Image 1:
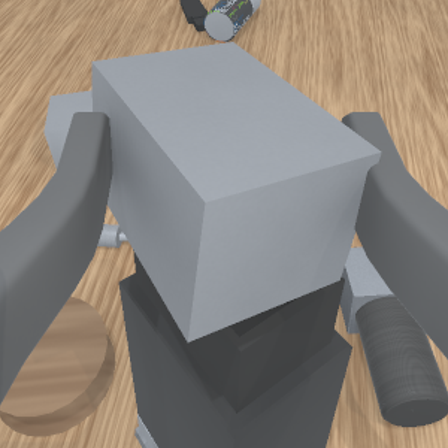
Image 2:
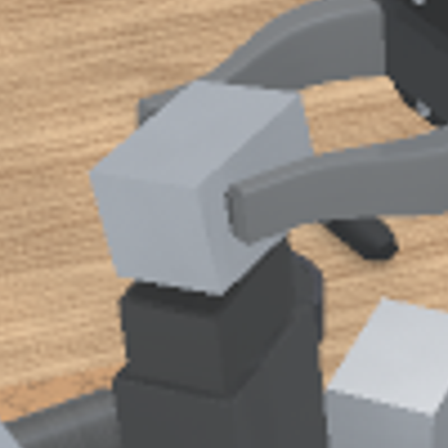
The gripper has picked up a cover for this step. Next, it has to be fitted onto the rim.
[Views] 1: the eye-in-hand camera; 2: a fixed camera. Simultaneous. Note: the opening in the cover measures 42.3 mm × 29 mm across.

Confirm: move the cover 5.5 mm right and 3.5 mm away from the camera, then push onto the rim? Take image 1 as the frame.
No. Tilt the cover's rear end 6 deg left and 4 deg toward the camera, pivoting on its leading end. Twist it 7 deg counterclockwise, as seen from its rear end. Then make that move, and guide it straight on.

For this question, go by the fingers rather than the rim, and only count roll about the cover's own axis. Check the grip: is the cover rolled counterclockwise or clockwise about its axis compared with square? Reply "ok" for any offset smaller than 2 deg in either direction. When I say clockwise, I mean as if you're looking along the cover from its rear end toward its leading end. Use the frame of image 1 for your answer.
Counterclockwise
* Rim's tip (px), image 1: (231, 248)
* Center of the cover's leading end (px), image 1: (206, 227)
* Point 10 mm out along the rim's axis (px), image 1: (232, 216)
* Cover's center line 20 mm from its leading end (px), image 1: (216, 149)
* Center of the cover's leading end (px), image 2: (220, 238)
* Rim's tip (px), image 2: (203, 265)
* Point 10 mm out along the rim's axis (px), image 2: (199, 233)
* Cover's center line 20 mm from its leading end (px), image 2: (203, 169)
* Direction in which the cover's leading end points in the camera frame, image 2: [0.22, 0.75, 0.62]
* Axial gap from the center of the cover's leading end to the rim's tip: 10.2 mm
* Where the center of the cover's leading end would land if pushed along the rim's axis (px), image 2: (224, 271)
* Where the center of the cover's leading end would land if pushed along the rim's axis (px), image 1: (206, 259)
